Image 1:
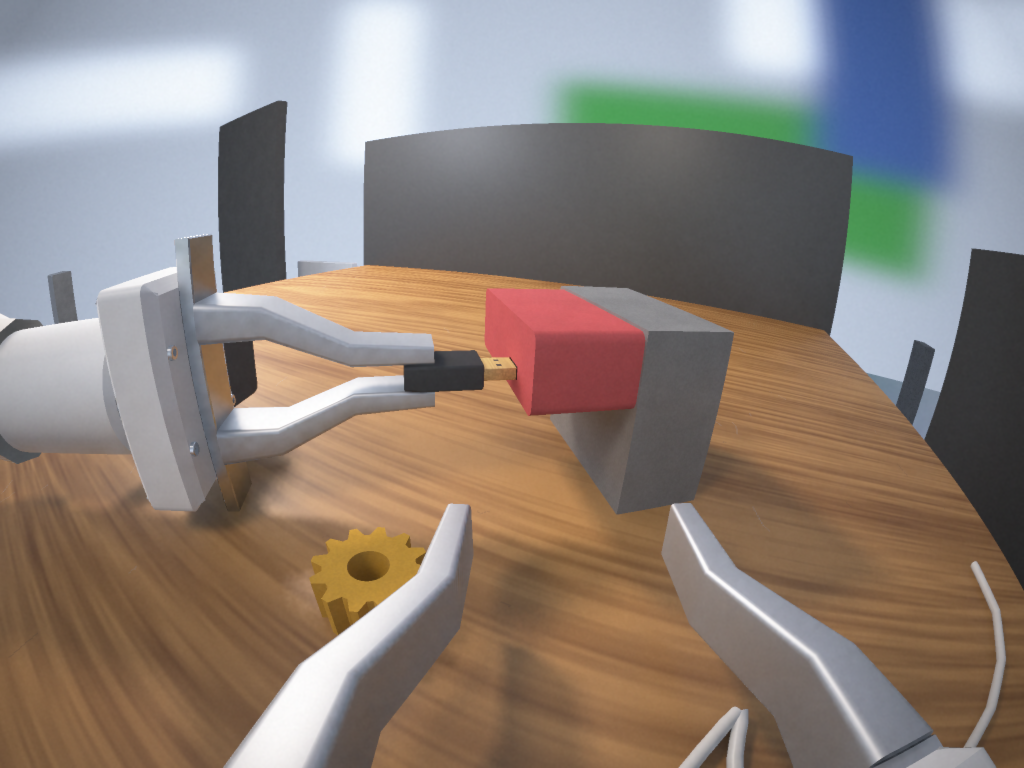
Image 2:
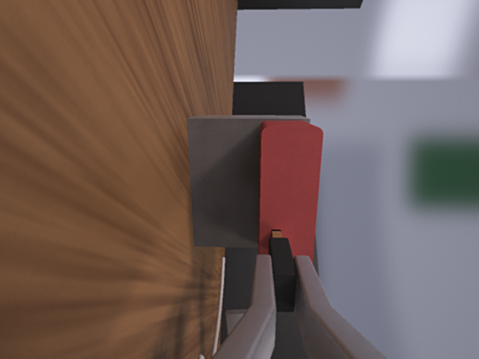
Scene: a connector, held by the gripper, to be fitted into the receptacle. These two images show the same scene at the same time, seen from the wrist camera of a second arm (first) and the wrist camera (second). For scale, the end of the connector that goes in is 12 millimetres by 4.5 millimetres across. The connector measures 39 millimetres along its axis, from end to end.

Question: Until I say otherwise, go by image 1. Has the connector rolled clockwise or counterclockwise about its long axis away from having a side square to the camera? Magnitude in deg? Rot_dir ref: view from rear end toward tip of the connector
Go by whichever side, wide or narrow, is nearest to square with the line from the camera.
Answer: clockwise, 20°
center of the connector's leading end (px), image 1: (512, 368)
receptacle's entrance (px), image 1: (512, 367)
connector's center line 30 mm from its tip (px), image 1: (429, 370)
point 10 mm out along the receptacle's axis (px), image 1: (485, 368)
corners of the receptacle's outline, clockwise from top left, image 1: (509, 355), (517, 367), (516, 380), (508, 368)
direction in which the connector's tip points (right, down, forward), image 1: [0.97, -0.04, 0.24]
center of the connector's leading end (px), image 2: (275, 241)
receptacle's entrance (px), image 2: (275, 240)
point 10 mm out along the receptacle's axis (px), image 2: (277, 251)
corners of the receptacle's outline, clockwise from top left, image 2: (271, 229), (281, 229), (280, 251), (270, 251)
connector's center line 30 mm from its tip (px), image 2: (281, 278)
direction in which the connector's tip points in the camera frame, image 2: [0.03, -0.29, 0.96]
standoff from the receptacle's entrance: 0 mm
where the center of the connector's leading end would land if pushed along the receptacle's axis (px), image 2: (275, 241)
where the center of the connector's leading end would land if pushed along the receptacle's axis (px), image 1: (513, 368)
